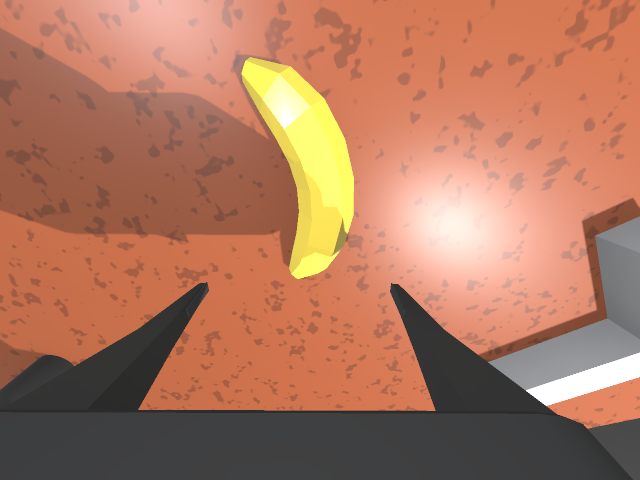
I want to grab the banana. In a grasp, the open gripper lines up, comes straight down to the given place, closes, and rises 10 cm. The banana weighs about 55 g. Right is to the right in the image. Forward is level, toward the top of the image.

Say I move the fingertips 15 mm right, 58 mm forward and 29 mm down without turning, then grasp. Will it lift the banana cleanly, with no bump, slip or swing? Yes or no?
Yes

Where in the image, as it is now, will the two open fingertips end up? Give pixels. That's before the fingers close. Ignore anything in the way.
(238, 165) and (416, 166)

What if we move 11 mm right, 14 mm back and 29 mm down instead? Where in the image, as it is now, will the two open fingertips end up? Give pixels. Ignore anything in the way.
(247, 277) and (392, 278)

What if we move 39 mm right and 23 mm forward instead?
(279, 247) and (475, 248)

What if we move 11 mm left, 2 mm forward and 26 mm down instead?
(208, 259) and (362, 260)
